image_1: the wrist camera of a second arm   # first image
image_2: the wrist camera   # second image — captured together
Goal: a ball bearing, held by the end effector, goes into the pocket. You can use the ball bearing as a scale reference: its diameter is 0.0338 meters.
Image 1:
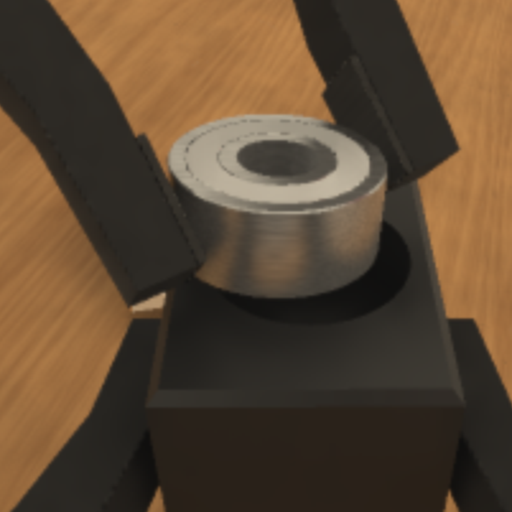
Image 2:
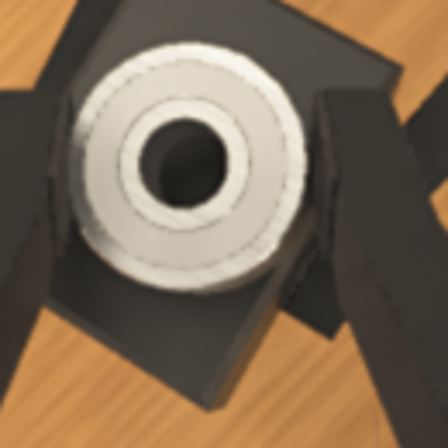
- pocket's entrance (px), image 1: (308, 256)
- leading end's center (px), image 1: (275, 237)
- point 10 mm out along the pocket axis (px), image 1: (309, 206)
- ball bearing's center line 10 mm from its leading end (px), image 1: (277, 183)
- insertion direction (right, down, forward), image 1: [0.00, 0.75, 0.66]
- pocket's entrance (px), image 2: (171, 164)
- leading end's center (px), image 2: (201, 177)
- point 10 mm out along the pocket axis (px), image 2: (164, 151)
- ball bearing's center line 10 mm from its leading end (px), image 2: (189, 167)
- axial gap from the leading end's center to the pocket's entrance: 4 mm
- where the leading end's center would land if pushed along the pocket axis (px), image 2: (203, 182)
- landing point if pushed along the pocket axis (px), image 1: (275, 257)
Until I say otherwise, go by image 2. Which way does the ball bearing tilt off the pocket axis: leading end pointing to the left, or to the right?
right
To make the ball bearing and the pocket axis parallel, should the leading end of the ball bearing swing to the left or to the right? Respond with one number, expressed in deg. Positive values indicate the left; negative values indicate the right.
5
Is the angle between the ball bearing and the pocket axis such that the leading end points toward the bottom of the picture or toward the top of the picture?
up
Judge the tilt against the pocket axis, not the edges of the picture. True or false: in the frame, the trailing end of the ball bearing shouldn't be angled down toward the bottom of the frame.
True
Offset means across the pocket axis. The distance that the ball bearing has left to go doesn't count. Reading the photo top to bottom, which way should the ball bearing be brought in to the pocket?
Toward the top
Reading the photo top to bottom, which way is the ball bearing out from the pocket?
Toward the bottom
